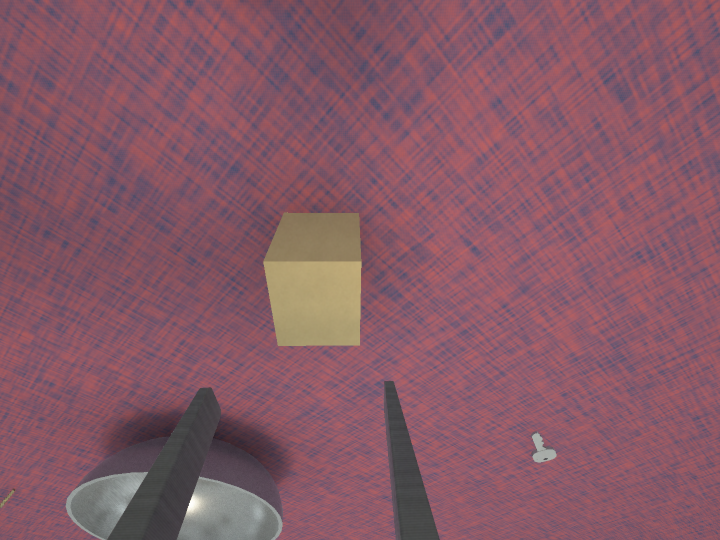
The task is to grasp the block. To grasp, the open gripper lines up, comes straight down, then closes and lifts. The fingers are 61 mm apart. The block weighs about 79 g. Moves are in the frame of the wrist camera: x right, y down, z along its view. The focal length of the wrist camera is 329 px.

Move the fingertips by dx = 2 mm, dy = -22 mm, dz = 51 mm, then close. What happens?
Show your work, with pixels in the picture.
Open fingertips: (262, 318) and (379, 314)
Their height above the table: 30 mm
Way in: clear.
The fingers overlap it by 18 mm from their tips.
Width at the pads: 38 mm
Once gripped, the pads press on it head-on.
Weight: about 79 g
Center of mass: (320, 276), 21 mm horizontally from the middle of where it's gripped
The pads can hold that.
Answer: It's held firmly, and lifts cleanly.
